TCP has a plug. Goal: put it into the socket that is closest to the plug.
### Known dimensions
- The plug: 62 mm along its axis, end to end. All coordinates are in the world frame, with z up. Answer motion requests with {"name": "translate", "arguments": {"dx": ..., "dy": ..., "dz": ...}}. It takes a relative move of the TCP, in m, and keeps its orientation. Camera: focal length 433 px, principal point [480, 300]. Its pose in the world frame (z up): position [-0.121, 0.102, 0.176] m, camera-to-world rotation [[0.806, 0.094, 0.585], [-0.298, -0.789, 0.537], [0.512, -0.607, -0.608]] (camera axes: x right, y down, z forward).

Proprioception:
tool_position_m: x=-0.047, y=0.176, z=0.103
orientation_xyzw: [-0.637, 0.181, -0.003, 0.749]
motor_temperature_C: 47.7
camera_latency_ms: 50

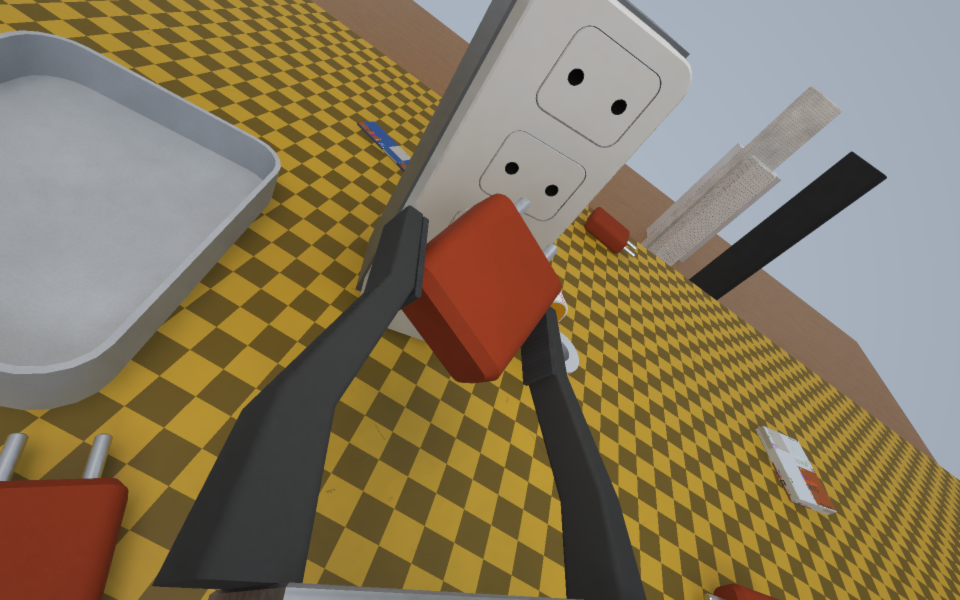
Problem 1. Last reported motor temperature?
47.7 C

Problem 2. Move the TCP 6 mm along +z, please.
{"name": "translate", "arguments": {"dx": 0.000, "dy": 0.000, "dz": 0.006}}

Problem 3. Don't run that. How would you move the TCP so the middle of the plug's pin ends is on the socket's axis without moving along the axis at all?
{"name": "translate", "arguments": {"dx": -0.002, "dy": 0.001, "dz": 0.002}}
